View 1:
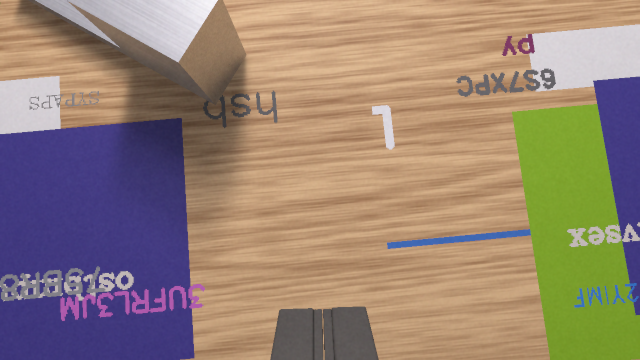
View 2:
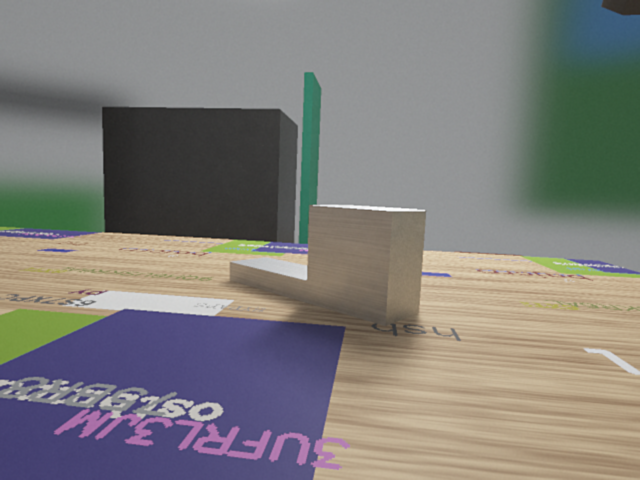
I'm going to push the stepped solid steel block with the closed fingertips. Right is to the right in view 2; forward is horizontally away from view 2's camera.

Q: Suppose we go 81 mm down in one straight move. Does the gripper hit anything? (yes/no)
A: no
